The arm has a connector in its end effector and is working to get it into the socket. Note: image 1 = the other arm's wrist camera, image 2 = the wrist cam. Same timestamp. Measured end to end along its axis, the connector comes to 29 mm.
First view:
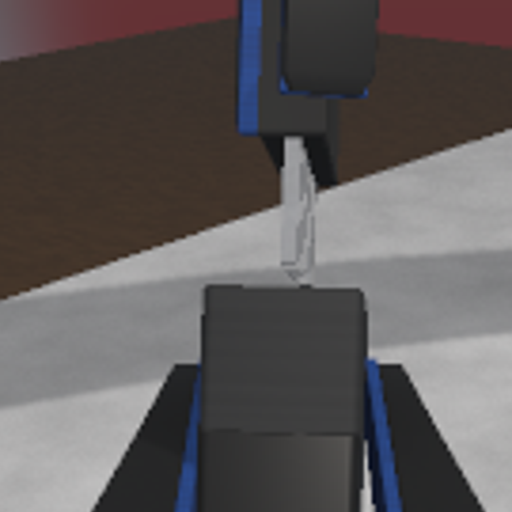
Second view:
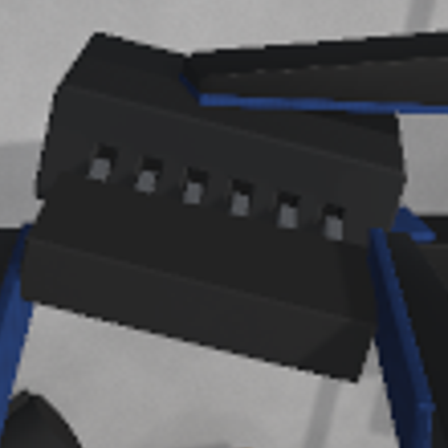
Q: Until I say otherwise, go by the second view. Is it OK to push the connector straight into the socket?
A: Yes. It's lined up and straight, so push it straight in.
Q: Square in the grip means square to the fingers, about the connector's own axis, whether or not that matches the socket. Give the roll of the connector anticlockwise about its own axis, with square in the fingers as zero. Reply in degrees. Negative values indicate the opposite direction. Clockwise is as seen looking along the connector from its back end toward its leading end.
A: -13
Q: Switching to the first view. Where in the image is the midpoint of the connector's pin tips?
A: [298, 276]
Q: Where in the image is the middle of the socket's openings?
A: [297, 302]
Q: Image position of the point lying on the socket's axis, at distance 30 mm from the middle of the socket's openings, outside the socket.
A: [306, 11]
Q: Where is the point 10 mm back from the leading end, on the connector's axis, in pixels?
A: [301, 176]
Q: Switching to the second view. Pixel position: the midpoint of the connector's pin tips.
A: [217, 195]
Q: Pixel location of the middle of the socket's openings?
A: [217, 187]
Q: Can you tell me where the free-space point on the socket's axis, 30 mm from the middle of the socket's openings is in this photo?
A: [189, 304]
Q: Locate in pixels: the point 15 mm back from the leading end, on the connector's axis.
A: [206, 250]
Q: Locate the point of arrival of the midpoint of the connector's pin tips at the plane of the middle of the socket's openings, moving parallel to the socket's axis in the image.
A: [219, 187]
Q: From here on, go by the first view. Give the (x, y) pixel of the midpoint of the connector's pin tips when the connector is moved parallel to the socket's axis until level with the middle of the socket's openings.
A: [297, 302]
